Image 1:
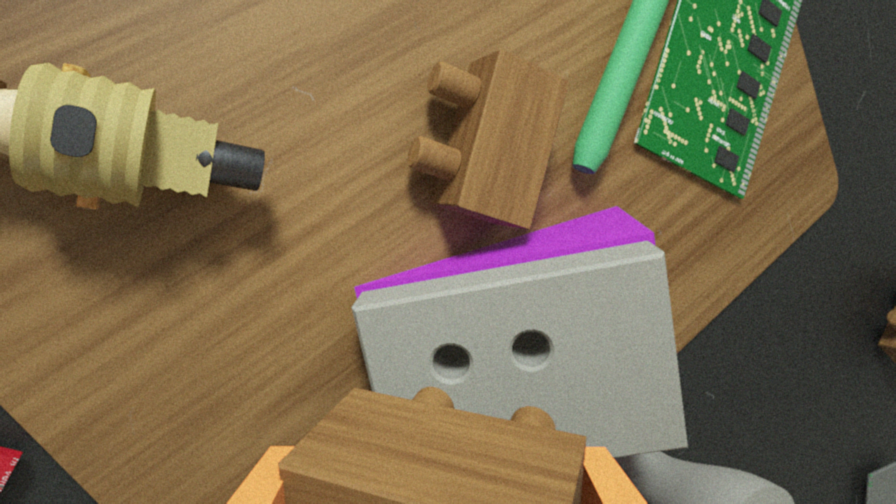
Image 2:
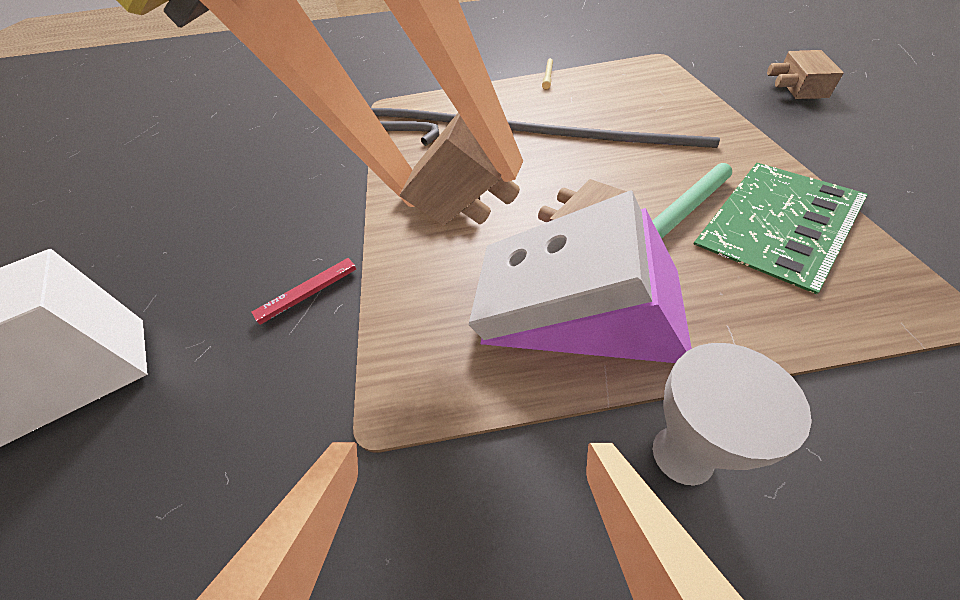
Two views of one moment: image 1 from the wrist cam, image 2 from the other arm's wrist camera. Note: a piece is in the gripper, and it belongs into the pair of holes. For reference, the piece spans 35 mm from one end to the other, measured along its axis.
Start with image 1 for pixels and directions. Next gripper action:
Tilt the piece's tail end 18° right and 3° towards the camera, pivoting on its leading end. Turn it 12° counterclockwise, as seen from its tail end. Move the piece 2.2 mm right. Then guide it straight in.
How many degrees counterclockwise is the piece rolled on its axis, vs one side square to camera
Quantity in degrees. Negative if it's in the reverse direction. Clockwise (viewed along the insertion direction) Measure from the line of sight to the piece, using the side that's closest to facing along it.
+23
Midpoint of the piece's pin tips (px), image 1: [483, 414]
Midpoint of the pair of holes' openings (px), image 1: [491, 357]
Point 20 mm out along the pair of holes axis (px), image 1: [493, 397]
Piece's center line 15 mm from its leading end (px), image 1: [456, 462]
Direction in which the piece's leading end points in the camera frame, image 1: [0.35, -0.27, 0.90]
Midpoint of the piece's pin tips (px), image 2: [498, 207]
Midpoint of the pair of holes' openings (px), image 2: [535, 251]
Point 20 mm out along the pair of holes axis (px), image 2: [512, 219]
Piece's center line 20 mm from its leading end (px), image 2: [459, 178]
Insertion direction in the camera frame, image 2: [0.56, 0.59, 0.58]
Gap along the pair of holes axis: 27.6 mm
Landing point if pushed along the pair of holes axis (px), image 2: [531, 251]
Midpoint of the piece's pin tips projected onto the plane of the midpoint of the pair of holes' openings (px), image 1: [482, 355]
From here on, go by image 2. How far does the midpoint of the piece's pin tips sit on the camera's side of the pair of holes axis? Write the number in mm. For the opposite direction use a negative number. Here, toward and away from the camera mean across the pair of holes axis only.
-1.7
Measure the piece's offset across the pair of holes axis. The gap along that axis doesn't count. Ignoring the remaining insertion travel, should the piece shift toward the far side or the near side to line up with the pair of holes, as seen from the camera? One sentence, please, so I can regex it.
It should shift toward the near side.
